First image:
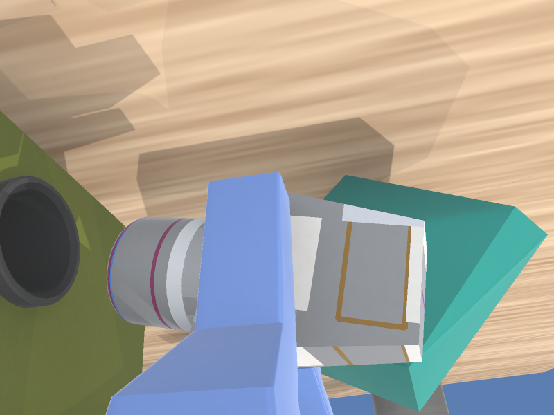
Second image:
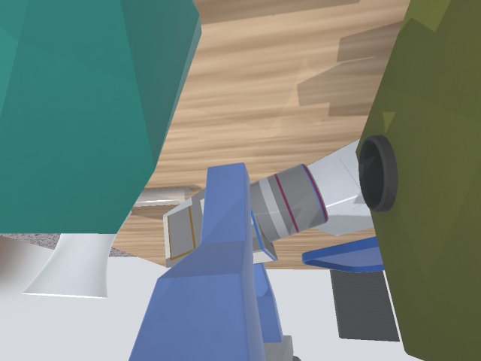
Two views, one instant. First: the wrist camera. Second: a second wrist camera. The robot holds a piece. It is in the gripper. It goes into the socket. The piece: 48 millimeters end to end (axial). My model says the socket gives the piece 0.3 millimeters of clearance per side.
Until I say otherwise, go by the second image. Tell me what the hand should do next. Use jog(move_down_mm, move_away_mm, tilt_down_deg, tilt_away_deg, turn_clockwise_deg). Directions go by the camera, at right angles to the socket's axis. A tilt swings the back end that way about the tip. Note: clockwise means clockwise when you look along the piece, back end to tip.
jog(-4.4, 7.3, -18, 2, 0)
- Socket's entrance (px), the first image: (43, 239)
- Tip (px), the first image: (142, 269)
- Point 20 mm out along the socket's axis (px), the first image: (145, 220)
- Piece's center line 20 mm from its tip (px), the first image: (243, 277)
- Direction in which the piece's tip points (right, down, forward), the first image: [-0.93, -0.02, 0.36]
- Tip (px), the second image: (315, 191)
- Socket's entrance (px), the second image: (369, 174)
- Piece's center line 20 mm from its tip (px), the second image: (253, 214)
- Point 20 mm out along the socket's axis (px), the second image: (304, 178)
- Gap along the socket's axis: 17.7 mm
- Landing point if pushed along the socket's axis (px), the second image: (379, 188)
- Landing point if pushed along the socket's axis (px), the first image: (51, 285)

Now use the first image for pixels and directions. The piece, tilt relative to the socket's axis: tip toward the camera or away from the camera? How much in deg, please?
14° away

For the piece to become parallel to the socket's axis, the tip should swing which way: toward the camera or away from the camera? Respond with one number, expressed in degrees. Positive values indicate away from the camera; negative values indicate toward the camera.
-14

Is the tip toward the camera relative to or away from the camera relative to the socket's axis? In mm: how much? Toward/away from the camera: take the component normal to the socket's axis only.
0.3 mm away
